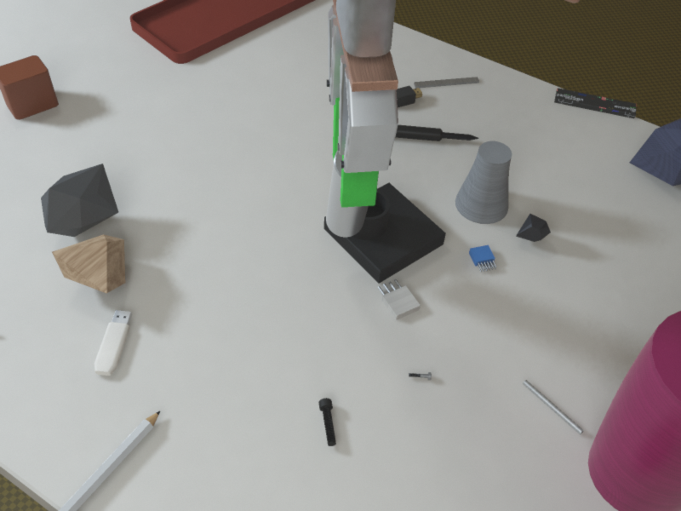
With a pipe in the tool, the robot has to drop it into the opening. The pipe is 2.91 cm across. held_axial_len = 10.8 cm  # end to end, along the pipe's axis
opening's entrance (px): (368, 203)
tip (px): (344, 219)
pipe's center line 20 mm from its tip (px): (346, 209)
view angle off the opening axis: 44 deg
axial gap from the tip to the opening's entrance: 8 mm
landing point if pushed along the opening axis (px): (344, 225)
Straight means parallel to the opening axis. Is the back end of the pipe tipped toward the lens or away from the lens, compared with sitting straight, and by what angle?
Toward the lens, 23°
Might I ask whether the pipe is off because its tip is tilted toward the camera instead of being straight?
No
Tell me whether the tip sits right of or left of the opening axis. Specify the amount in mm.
left, 17 mm
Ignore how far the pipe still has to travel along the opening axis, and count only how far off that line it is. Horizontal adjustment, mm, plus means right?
17 mm
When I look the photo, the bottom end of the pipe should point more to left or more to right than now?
right
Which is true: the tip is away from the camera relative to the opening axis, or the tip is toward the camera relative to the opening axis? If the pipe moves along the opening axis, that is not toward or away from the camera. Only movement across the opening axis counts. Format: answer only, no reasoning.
toward
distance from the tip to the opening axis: 31 mm
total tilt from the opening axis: 23 deg
